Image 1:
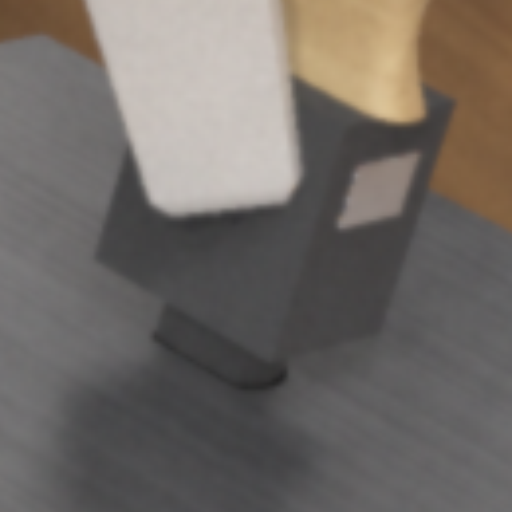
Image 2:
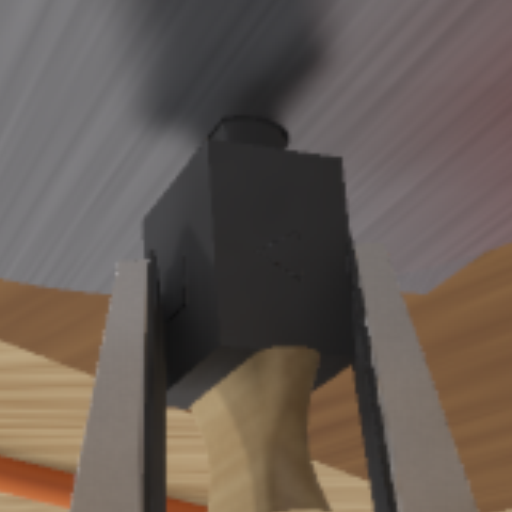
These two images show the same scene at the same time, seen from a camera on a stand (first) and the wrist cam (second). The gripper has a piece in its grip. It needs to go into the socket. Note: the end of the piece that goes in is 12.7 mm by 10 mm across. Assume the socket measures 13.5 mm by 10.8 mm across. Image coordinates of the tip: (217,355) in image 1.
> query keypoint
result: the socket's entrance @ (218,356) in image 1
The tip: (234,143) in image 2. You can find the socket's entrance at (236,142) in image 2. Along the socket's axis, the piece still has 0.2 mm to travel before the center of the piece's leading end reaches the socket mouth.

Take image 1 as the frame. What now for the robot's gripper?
It's lined up and straight, so slide it straight in.
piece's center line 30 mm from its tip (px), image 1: (305,77)
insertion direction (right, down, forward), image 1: [-0.17, 0.88, 0.45]
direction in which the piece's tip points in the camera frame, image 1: [-0.18, 0.88, 0.44]
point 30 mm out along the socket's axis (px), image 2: (251,370)
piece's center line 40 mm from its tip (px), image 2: (257,455)
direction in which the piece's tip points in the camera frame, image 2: [-0.05, -0.92, 0.38]
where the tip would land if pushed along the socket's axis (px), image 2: (234,142)
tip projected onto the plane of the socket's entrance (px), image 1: (217,356)
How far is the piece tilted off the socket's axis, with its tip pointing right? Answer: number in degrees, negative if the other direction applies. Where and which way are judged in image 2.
0
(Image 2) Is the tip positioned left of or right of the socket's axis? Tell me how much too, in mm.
left, 0.2 mm
